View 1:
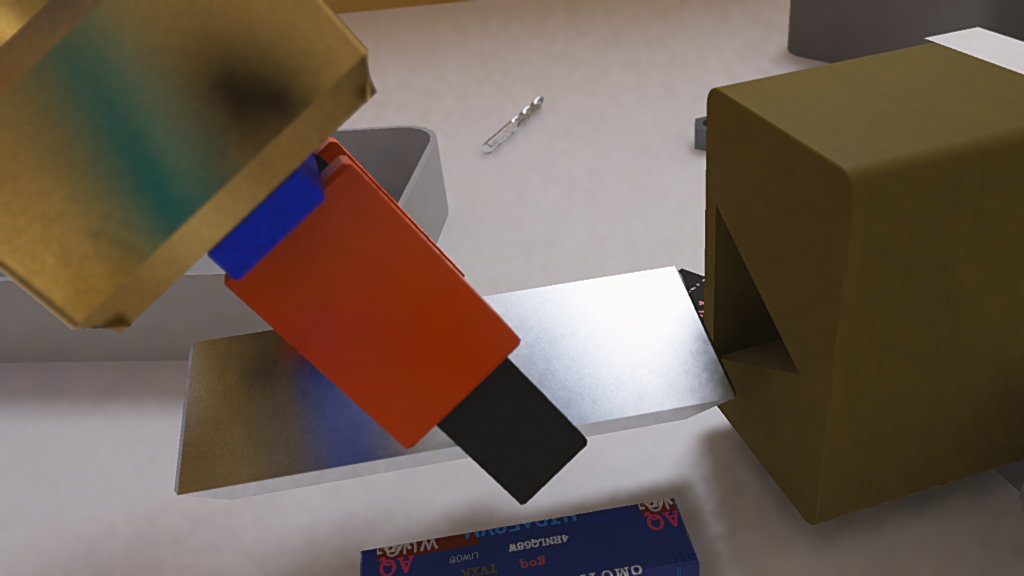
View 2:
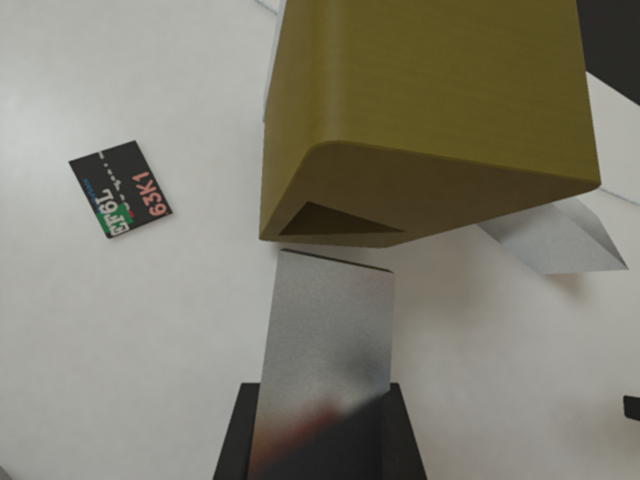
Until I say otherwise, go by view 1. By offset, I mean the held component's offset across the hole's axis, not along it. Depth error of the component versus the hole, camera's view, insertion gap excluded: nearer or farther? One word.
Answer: farther

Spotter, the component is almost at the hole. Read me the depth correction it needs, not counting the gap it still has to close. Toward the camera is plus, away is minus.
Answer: +6.1 mm

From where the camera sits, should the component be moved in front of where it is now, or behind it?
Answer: in front

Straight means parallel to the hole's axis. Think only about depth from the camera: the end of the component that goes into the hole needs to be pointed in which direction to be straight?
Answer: Away from the camera

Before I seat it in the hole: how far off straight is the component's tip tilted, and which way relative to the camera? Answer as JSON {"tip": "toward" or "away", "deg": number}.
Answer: {"tip": "toward", "deg": 3.3}

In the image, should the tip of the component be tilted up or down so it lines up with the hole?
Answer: up

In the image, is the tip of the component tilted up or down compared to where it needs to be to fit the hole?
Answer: down

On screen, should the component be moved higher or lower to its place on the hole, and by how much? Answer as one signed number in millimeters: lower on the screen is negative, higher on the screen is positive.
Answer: +8.6 mm
